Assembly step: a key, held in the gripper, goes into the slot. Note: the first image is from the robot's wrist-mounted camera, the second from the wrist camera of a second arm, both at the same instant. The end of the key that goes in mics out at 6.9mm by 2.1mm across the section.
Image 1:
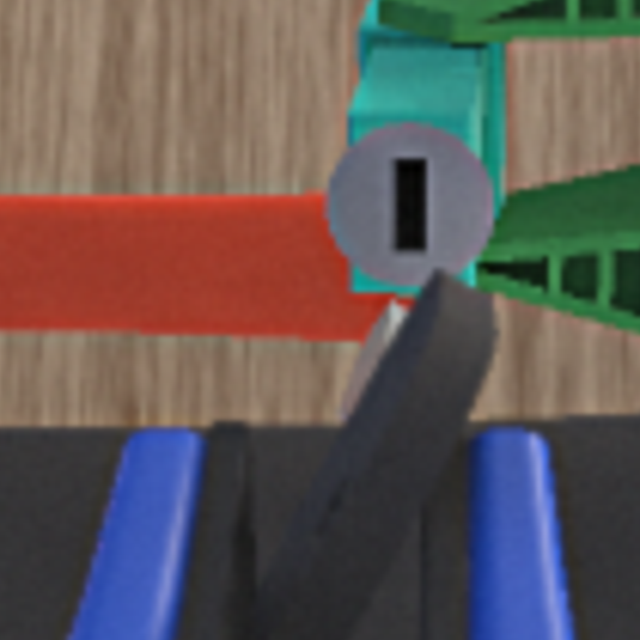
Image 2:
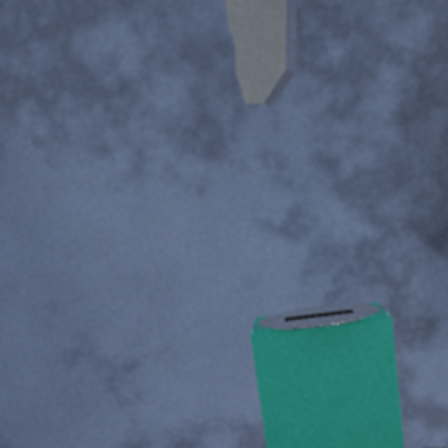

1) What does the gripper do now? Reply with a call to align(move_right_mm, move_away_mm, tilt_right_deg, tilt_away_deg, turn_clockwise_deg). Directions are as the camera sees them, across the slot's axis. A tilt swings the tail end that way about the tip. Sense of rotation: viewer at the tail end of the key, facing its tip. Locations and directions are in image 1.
align(-0.2, -3.4, -1, 9, -29)
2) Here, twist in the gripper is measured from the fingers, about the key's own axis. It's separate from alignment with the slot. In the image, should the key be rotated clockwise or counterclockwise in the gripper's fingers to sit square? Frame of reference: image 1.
counterclockwise
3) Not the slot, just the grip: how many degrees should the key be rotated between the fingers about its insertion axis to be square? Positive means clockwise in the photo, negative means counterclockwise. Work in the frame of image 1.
-28.6°
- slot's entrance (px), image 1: (410, 205)
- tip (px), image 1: (380, 346)
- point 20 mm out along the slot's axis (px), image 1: (390, 288)
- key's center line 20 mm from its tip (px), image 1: (372, 419)
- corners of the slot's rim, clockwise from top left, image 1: (393, 158), (426, 158), (426, 252), (394, 251)
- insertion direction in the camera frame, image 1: [0.05, -0.15, 0.99]
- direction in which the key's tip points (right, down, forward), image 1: [0.00, -0.01, 1.00]
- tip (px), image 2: (259, 104)
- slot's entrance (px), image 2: (318, 315)
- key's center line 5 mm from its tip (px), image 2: (259, 49)
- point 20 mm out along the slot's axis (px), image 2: (295, 119)
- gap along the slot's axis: 21.9 mm
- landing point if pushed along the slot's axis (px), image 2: (287, 318)
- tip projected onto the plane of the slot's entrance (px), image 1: (403, 247)
